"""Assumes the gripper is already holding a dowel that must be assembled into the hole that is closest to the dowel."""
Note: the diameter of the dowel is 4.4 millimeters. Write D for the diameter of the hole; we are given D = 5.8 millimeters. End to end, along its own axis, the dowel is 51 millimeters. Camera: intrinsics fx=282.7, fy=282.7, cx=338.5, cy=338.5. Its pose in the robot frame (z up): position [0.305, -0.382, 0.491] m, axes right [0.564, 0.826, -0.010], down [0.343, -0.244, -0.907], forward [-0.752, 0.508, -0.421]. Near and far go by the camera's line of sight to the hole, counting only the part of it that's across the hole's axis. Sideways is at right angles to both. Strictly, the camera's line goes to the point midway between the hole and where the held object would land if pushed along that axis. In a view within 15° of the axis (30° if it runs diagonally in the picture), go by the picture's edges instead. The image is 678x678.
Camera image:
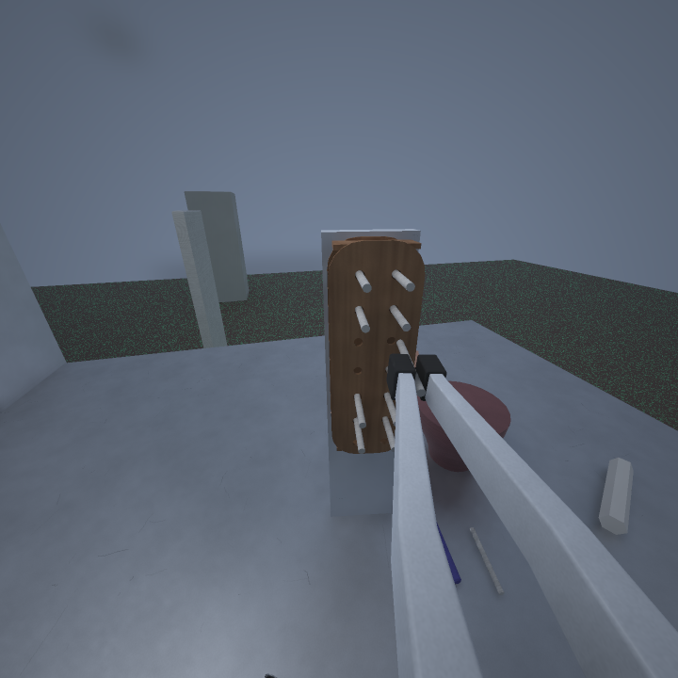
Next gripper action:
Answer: Swing the dowel's back end 4° right, pivoting on its tip. Shift the dowel 4.2 mm left and 2.5 mm closer to the camera. Then guide it straight in.
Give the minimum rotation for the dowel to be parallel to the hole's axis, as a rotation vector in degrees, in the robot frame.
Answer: [-1, -2, 3]
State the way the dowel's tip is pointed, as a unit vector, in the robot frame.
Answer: [-0.83, 0.56, 0.03]
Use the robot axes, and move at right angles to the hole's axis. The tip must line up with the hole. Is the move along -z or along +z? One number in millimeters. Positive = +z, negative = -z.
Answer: +0.1
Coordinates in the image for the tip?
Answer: (400, 342)
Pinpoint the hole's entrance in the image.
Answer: (391, 341)
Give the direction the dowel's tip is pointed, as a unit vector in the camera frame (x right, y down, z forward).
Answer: [0.00, -0.45, 0.89]
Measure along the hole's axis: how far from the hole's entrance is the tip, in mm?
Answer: 2.5 mm
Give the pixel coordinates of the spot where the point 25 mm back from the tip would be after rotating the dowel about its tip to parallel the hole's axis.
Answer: (411, 362)
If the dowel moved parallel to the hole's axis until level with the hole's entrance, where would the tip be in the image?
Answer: (399, 341)
